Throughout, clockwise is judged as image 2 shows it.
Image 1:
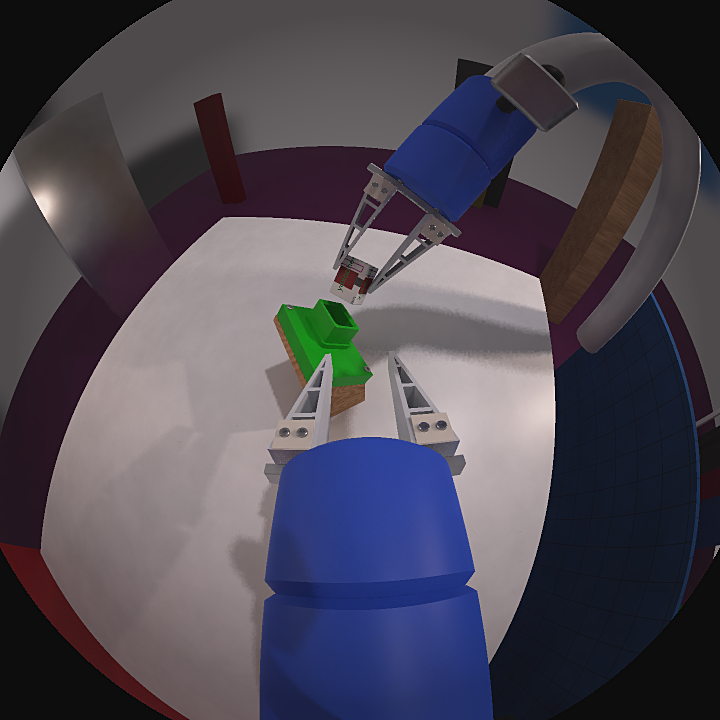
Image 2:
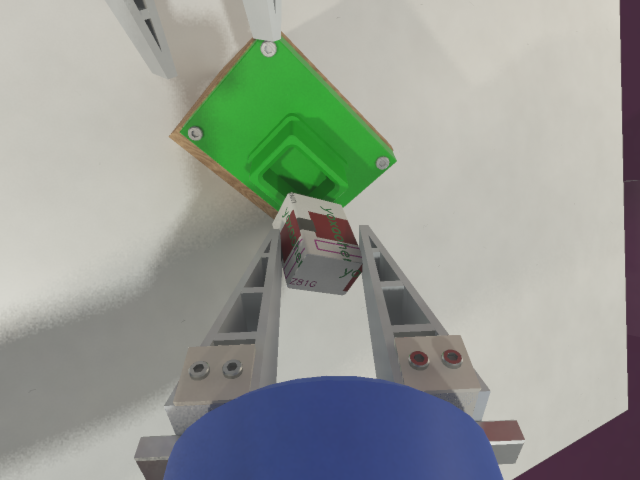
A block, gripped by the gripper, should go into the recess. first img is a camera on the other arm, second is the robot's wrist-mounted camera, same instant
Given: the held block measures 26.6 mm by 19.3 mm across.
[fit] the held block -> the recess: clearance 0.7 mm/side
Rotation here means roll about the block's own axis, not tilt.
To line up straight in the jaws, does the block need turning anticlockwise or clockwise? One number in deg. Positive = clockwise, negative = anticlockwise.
-29

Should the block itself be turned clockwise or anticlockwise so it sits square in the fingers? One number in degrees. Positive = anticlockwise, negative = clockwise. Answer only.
29
